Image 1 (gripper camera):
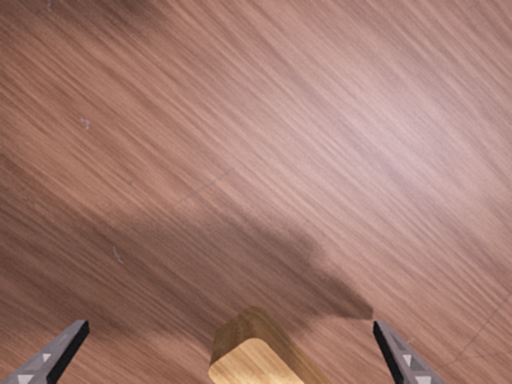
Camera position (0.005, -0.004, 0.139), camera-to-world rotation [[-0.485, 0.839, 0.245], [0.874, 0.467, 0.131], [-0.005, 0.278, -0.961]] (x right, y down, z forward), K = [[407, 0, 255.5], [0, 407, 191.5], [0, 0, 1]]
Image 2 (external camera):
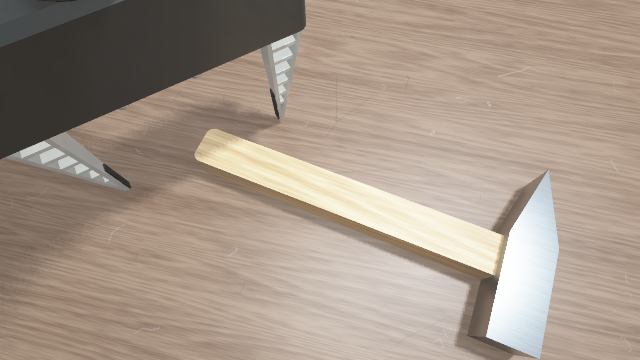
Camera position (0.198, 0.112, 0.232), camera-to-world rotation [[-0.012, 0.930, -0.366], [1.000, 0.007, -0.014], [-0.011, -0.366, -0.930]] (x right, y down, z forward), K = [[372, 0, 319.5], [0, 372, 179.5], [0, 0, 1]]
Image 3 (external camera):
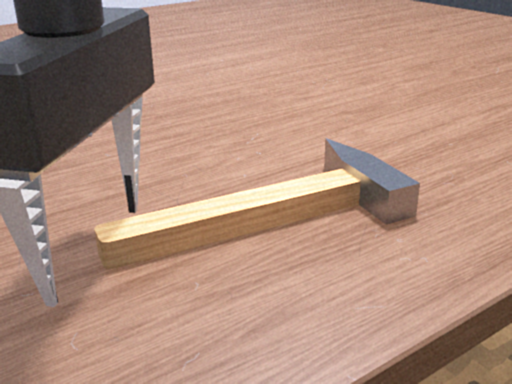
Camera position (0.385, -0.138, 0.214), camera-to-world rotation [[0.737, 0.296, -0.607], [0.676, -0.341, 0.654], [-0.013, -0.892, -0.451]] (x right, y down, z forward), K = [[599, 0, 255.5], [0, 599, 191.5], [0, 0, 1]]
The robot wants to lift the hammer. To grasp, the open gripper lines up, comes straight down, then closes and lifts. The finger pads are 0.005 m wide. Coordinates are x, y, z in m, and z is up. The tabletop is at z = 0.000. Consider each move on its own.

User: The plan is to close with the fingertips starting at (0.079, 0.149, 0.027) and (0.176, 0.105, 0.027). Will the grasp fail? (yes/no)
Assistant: yes

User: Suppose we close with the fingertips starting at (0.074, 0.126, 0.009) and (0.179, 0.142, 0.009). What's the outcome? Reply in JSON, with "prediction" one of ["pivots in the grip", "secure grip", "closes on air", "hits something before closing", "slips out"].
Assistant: {"prediction": "pivots in the grip"}
